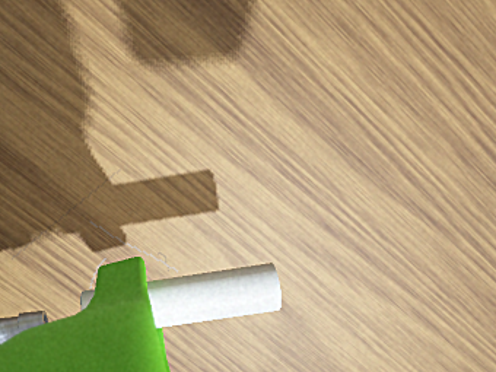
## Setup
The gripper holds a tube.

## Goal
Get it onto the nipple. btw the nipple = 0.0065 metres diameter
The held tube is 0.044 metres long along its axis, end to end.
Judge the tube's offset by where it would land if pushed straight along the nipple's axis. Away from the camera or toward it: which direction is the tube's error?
Toward the camera.
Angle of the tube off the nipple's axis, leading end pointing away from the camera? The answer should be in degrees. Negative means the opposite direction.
-2
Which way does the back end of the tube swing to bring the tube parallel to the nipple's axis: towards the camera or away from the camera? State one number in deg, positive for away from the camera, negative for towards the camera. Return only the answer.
-2
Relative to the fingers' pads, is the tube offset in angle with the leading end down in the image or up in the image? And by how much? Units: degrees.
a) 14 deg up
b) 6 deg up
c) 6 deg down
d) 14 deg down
b
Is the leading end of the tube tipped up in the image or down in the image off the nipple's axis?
Up
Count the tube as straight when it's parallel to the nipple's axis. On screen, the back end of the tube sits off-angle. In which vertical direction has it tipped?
Down
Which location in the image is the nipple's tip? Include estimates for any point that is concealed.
(45,320)
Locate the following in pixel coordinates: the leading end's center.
(85,314)
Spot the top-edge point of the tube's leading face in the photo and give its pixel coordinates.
(81,291)
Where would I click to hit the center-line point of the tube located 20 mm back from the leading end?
(170,301)
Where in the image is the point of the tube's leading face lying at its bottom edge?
(88,337)
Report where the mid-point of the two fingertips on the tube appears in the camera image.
(130,296)
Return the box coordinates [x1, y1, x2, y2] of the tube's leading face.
[80, 291, 89, 337]
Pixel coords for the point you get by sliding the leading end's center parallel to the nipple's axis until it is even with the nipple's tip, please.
(41,324)
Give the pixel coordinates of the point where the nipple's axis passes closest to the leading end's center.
(88,310)
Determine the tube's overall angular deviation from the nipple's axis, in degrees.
5
